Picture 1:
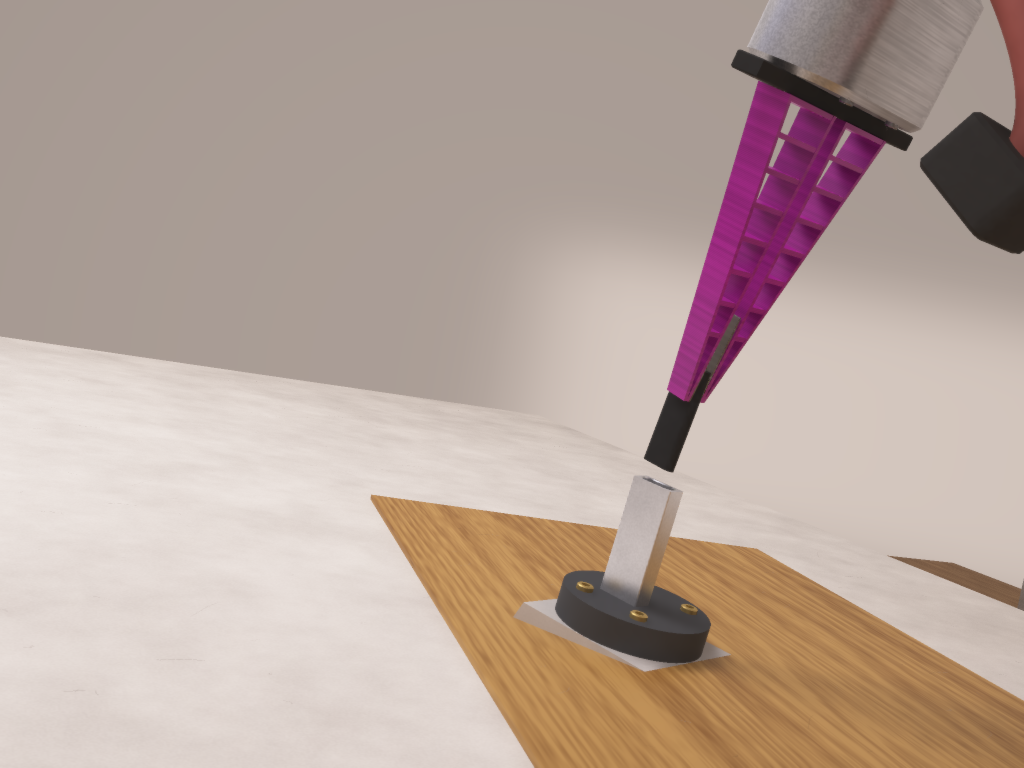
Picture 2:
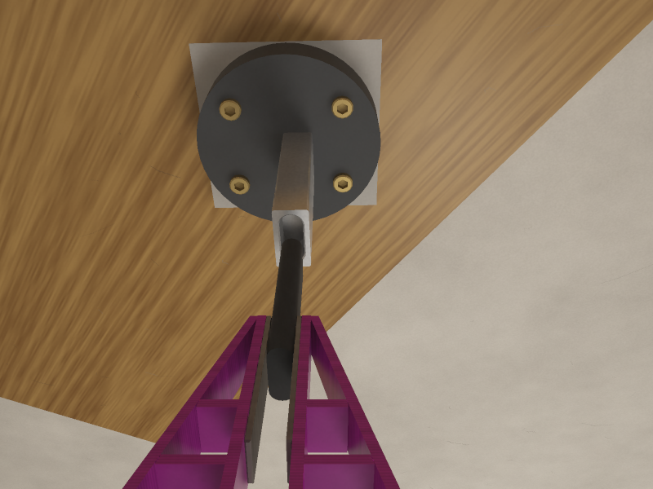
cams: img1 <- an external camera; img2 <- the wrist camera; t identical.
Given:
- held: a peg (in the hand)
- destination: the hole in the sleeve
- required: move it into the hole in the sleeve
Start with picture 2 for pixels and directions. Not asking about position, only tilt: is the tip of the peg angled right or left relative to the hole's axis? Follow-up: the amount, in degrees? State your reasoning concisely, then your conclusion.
Tip at (292, 261)
30 mm back along its center line: (284, 341)
If it were straight, that would be at (285, 349)
The difference has a component of 1.5 px left
At about 4.89 px/mm, that's 1.5 / 4.89 = 0.3 mm
Its rear end leans asin(0.3 / 30) = 1° that way, so its tip points right
Answer: Right, 1 deg
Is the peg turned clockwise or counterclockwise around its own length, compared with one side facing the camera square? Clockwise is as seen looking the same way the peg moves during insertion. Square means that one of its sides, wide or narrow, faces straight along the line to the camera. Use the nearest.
Counterclockwise
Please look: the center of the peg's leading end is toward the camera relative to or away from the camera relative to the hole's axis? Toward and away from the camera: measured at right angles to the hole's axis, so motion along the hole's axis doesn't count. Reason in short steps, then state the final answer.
Picture 2: tip at (292, 261), hole at (292, 239)
Picture 1: tip at (658, 464), hole at (658, 483)
Let g be the gap along the axis, d the offset away from picture 2's camera, and s the offset to the right in picture 2
s ≈ 0.6 mm
In picture 2 it looks 5.6 mm out along the axis: 0.57 g + 0.82 d = 5.6
In picture 1 it looks 6.6 mm out along the axis: 0.98 g + 0.12 d - 0.15 s = 6.6
Solving: g = 6.5 mm, d = 2.3 mm
Answer: Away
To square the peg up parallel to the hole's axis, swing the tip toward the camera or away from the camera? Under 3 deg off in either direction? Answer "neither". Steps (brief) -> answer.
If it were straight, the peg would be seen about 37° from end-on
It's seen about 33° from end-on
Its rear end leans 37 - 33 = 4° toward the camera, so its tip points away from the camera
Answer: Toward
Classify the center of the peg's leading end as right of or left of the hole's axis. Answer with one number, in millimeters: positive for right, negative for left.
+0.6
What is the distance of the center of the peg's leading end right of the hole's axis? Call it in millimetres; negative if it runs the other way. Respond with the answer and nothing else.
+0.6
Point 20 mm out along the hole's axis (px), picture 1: (673, 433)
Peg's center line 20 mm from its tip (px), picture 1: (677, 415)
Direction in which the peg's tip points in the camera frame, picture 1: [-0.32, 0.93, 0.19]
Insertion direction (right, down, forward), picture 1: [-0.27, 0.95, 0.15]
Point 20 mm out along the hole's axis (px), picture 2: (287, 289)
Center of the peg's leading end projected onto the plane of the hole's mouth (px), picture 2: (293, 246)
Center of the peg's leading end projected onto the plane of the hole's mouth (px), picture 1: (653, 481)
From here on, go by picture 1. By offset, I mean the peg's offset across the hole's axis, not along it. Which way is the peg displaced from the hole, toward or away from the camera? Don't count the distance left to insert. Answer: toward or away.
away
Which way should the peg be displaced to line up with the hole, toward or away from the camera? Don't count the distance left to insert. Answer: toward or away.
toward
